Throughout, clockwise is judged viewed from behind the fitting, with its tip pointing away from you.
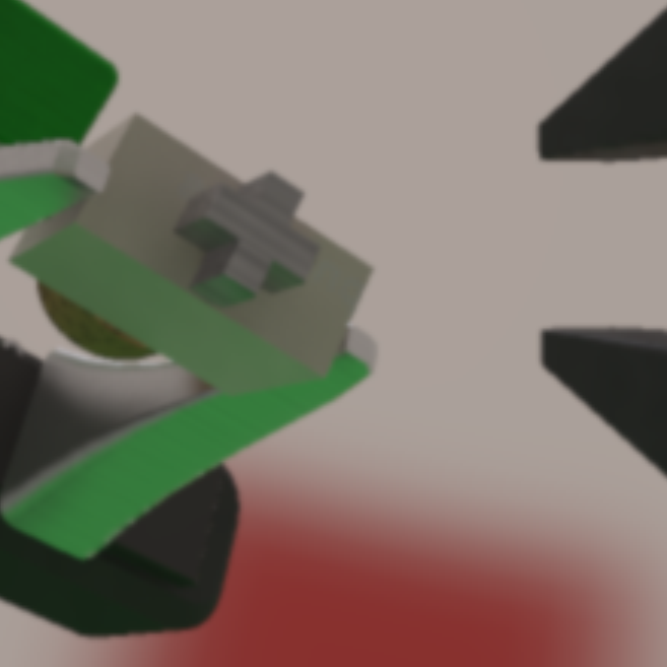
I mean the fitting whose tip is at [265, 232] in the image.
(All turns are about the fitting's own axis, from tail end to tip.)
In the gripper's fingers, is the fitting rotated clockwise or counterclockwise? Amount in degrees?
5° counterclockwise
